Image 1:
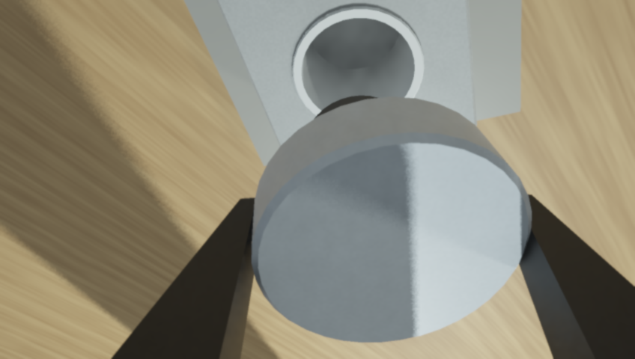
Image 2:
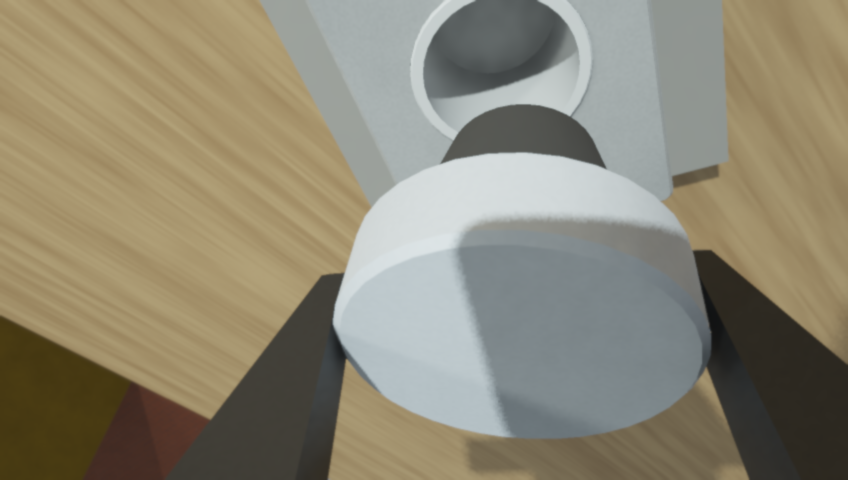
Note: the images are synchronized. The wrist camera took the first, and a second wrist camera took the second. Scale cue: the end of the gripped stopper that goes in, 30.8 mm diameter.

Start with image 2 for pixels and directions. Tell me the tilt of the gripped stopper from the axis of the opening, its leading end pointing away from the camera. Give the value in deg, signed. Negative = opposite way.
-5
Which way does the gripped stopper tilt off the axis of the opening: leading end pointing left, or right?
right
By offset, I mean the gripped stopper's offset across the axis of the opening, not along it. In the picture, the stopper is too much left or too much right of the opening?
Too much right
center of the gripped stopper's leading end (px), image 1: [357, 144]
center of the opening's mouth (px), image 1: [357, 74]
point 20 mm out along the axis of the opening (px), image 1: [360, 112]
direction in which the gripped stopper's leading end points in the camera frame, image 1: [-0.08, -0.56, 0.82]
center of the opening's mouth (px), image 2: [500, 74]
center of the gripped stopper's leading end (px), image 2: [521, 166]
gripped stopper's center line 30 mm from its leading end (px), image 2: [513, 323]
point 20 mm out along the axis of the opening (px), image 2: [507, 124]
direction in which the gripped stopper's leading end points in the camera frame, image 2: [0.15, -0.73, 0.66]
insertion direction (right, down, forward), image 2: [0.04, -0.66, 0.75]
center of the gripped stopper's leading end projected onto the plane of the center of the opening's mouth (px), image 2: [506, 74]
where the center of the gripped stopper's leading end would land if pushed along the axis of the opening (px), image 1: [353, 73]
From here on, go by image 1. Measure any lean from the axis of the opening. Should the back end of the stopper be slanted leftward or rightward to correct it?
It should be slanted leftward.
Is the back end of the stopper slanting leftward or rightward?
It slants rightward.
